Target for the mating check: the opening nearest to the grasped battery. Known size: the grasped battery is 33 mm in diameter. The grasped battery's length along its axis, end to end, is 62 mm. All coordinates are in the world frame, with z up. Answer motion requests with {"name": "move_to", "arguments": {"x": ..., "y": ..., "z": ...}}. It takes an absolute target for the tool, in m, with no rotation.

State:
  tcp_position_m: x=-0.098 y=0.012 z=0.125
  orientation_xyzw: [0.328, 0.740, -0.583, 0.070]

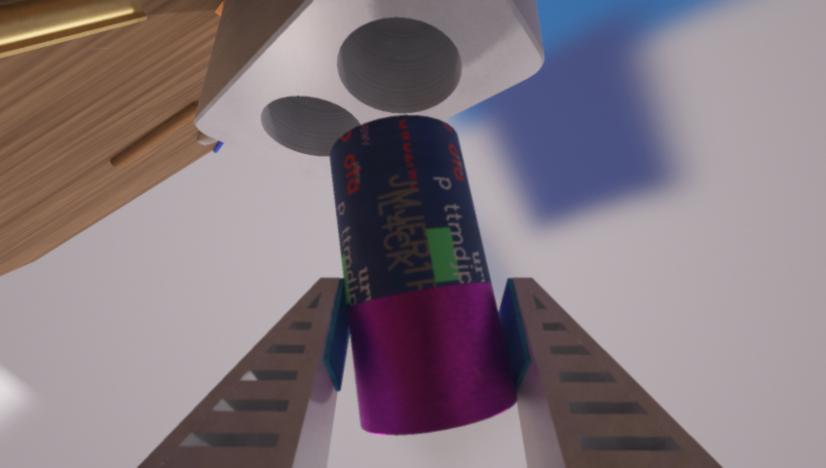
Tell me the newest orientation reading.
[0.328, 0.740, -0.583, 0.070]
